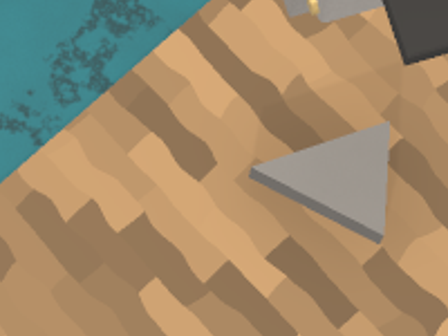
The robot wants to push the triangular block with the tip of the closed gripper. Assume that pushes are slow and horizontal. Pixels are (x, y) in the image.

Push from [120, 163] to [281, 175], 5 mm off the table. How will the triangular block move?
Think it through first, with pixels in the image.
In the image, it goes mostly right.
The center of mass is at [339, 179].
The push's line passes through the center of mass.
Pushing right, through the center of mass, slides it with almost no turn.
Answer: It slides along with almost no turn.
